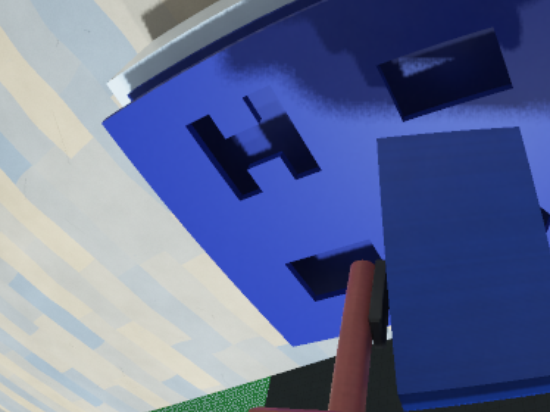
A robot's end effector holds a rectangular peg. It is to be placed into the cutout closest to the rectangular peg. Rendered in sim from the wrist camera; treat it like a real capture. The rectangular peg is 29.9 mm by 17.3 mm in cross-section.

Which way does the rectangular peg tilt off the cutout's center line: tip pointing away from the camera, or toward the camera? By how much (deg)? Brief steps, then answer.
If it were straight, the rectangular peg would be seen about 34° from end-on
It's seen about 53° from end-on
Its tail end leans 53 - 34 = 19° away from the camera, so its tip points toward the camera
Answer: toward, 19°
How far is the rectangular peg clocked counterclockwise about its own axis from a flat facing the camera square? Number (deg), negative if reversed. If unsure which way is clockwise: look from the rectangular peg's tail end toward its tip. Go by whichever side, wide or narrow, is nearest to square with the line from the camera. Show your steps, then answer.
Across its tip, its midline runs from (380, 163) to (514, 151)
Square to the camera, that would run from (381, 167) to (514, 146)
So it's rolled about 7° clockwise
Answer: -7
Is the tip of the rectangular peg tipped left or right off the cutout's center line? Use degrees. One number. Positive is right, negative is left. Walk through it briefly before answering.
Tip at (447, 156)
50 mm back along its center line: (482, 381)
If it were straight, that would be at (450, 344)
The difference has a component of 35.1 px right
At about 6.04 px/mm, that's 35.1 / 6.04 = 5.8 mm
Its tail end leans asin(5.8 / 50) = 7° that way, so its tip points left
Answer: -7
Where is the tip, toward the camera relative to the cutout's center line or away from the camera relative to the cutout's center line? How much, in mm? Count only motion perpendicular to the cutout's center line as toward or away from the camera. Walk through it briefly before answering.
Tip at (447, 156), cutout at (445, 76)
Gap along the axis ≈ 25.4 mm
Pushed straight in, it lands at (447, 102)
Its miss has a component of 26.8 px away from the camera
Scale that way ≈ 3.43 px/mm
Offset = 26.8 / 3.43 = 7.8 mm
Answer: away, 7.8 mm
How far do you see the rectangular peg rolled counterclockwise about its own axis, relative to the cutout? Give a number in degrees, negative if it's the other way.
-20
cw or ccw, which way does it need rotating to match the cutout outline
ccw
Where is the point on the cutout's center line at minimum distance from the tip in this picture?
(445, 126)
